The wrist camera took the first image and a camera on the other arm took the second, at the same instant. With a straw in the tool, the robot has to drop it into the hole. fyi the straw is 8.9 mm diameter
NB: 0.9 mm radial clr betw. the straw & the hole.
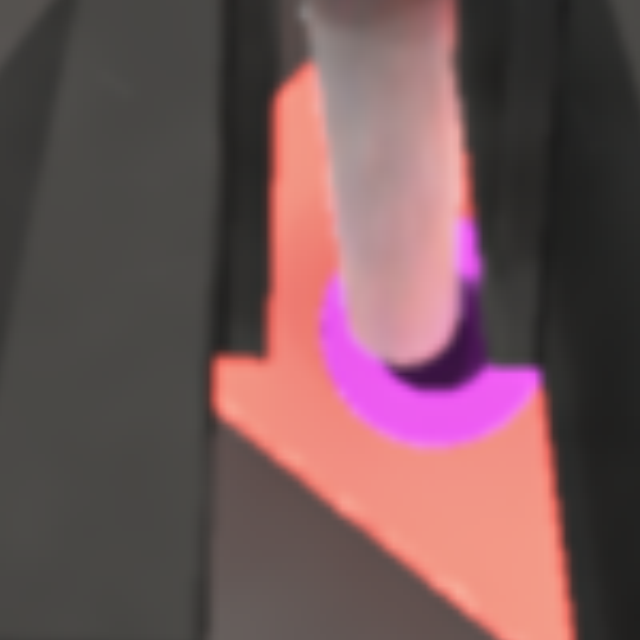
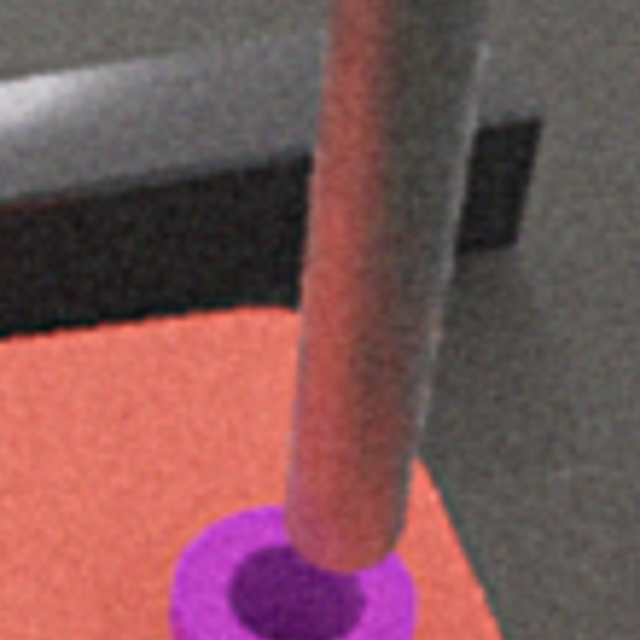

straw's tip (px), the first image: (400, 307)
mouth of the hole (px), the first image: (434, 328)
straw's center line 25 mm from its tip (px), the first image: (395, 220)
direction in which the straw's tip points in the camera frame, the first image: [0.10, 0.43, 0.90]
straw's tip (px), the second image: (344, 519)
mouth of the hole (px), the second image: (295, 595)
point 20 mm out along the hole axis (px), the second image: (325, 406)
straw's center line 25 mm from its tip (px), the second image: (371, 307)
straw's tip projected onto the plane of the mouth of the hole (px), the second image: (325, 626)
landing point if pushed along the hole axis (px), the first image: (392, 316)
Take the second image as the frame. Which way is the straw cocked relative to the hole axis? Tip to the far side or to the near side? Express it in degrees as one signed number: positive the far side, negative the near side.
11.1
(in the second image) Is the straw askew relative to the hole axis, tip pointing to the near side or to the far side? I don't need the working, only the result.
far side
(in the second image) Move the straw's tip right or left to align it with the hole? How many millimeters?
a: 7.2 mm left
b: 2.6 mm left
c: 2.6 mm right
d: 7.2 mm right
b
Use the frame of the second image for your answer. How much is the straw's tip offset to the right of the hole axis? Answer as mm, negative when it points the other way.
2.6
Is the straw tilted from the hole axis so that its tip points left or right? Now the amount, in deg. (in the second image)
1.4 degrees right
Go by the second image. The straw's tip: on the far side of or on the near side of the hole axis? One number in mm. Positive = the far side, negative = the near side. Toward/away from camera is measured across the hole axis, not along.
-2.5
